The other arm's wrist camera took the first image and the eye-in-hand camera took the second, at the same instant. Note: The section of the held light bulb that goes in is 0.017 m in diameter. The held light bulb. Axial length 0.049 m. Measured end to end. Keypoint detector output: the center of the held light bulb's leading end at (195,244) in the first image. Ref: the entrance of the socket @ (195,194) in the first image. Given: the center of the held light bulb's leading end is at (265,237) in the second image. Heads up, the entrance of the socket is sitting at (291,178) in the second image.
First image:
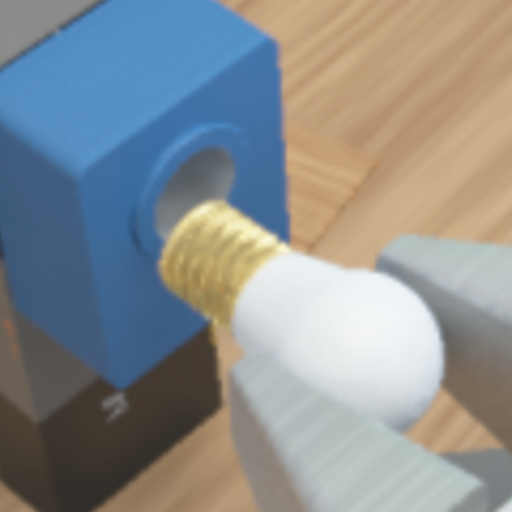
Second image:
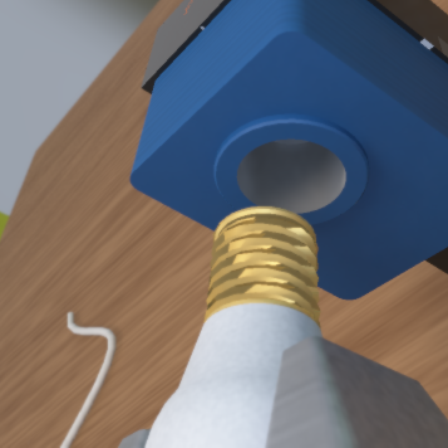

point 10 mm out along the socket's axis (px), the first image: (238,225)
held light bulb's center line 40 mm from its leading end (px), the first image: (377,377)
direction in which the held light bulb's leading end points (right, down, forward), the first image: [-0.74, -0.55, 0.38]
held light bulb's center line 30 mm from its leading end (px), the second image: (257,436)
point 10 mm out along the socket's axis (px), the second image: (291,227)
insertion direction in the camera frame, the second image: [0.04, -0.62, 0.78]
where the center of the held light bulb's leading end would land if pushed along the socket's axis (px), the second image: (266,201)
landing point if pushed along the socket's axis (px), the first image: (163,221)
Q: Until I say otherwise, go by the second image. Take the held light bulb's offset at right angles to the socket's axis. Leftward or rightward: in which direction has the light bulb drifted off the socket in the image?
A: Leftward
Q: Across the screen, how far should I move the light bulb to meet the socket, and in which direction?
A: 4 mm to the right
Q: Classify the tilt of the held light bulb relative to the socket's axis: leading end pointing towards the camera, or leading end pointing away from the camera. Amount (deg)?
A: 0°
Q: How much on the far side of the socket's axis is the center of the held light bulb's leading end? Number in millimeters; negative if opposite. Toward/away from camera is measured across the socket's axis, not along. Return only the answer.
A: 6
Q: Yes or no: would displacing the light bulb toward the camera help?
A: Yes
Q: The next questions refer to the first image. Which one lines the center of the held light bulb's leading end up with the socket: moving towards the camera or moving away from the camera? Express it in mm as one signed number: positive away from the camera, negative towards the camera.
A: 3
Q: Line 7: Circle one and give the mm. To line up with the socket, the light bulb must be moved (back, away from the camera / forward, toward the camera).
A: Back, away from the camera, 3 mm
